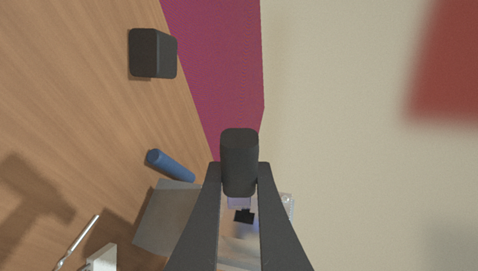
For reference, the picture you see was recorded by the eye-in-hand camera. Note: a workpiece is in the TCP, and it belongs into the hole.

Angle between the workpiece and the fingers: 90.0 deg
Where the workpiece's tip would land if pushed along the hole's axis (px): (243, 216)
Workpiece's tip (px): (239, 203)
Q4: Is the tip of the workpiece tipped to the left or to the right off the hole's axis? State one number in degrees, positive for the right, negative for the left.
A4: -10.0
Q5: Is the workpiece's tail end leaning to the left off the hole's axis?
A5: No
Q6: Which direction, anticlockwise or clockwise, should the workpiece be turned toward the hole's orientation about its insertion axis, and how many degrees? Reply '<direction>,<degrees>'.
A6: clockwise,12.8
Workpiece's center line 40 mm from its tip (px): (239, 153)
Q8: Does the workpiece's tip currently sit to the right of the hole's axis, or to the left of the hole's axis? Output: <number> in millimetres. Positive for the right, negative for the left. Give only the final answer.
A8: -0.2
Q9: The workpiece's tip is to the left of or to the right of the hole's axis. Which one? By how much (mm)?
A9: Left, 0.2 mm
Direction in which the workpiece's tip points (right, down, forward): [0.00, 0.71, 0.70]
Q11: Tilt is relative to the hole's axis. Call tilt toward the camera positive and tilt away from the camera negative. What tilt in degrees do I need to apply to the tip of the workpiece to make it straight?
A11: -7.5°
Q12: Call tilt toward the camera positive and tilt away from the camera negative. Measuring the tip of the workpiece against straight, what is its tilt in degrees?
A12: +7.5°
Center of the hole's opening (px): (244, 217)
